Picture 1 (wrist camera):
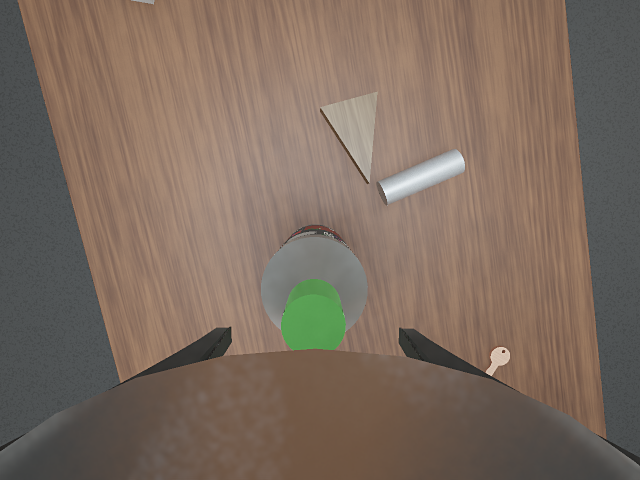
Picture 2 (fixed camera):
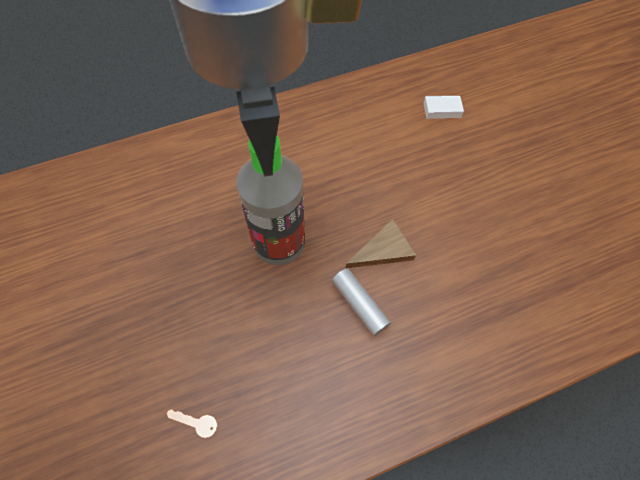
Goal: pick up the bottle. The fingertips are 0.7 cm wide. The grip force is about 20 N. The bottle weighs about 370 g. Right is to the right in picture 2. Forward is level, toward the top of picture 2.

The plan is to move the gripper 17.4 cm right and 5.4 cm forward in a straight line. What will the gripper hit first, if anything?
Nothing
